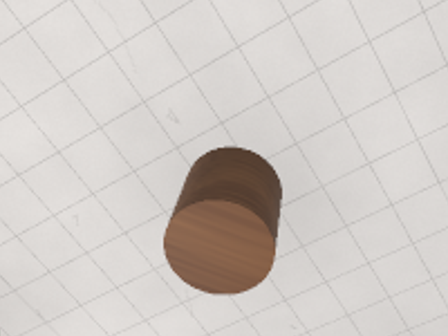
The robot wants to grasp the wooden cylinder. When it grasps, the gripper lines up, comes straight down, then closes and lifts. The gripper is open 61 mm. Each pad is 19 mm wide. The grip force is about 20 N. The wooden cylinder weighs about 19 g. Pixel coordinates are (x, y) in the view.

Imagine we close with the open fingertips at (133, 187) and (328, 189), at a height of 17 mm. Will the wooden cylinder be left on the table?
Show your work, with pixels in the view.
Way in: clear.
The fingers overlap it by 21 mm from their tips.
Width at the pads: 31 mm
Once gripped, the pads press on it about 10° from head-on.
Weight: about 19 g
Center of mass: (227, 218), 10 mm horizontally from the middle of where it's gripped
The pads can hold that.
Answer: No
